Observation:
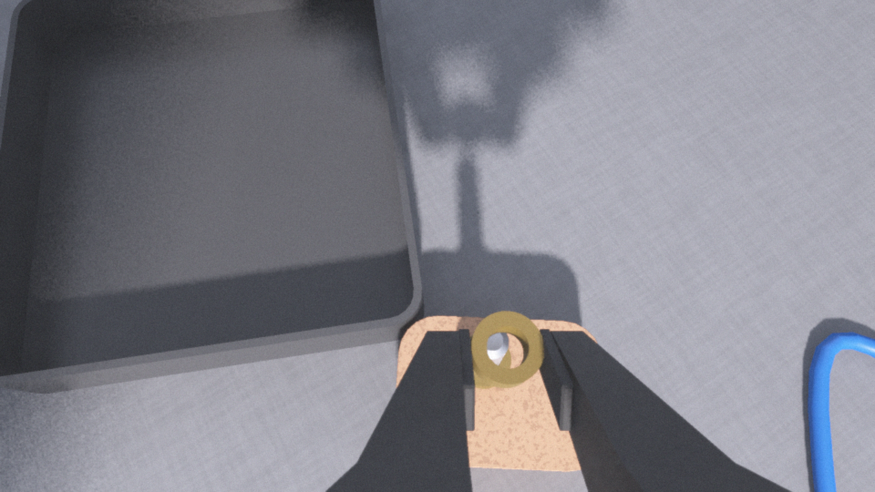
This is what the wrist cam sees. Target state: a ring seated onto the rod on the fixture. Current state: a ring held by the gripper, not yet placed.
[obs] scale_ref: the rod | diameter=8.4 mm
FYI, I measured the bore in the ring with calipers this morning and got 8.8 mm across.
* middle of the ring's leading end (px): x=503, y=352
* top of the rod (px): x=492, y=340
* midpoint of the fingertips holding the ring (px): x=503, y=347
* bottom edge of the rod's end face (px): x=492, y=351
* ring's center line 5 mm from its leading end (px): x=506, y=348
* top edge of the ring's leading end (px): x=501, y=318
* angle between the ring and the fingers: 36 degrees
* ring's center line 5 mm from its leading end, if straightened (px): x=505, y=348
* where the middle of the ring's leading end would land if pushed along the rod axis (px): x=498, y=360
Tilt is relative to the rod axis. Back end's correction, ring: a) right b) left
b
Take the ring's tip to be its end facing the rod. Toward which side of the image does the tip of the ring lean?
Left
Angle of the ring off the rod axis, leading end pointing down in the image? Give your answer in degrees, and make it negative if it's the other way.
0
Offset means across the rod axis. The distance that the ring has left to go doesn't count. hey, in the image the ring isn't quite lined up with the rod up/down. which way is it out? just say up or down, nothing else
down
